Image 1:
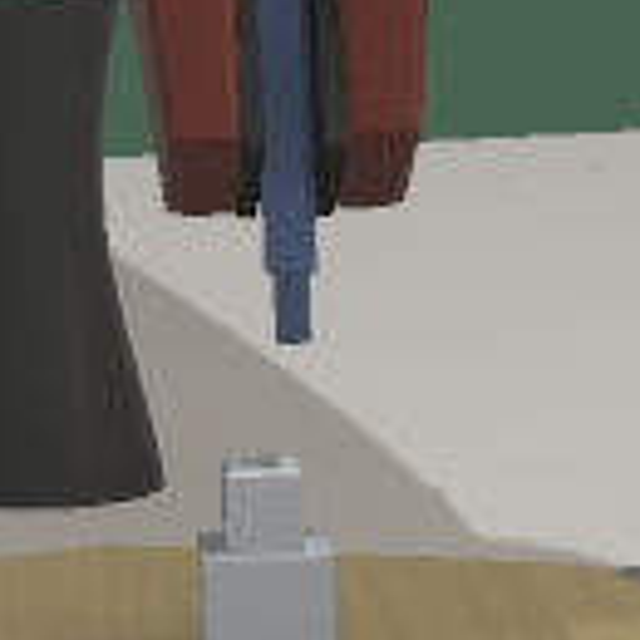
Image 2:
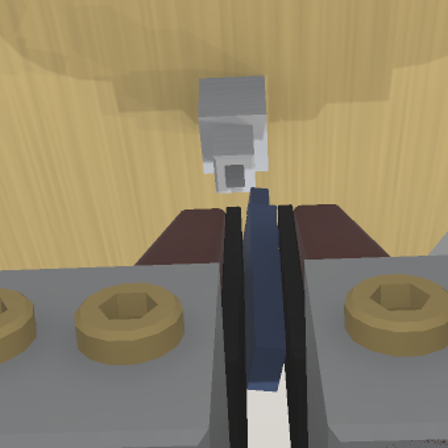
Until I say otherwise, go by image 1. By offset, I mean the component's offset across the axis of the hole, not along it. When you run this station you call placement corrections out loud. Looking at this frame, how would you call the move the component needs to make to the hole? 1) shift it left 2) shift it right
1
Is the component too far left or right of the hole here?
right
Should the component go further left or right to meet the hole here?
left
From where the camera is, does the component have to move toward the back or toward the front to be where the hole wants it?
front
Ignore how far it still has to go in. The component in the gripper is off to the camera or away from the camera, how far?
Away from the camera, 4 mm.
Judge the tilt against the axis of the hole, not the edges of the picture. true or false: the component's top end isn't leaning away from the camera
false
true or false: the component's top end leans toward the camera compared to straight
false
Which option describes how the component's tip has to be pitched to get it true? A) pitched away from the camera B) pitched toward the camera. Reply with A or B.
A
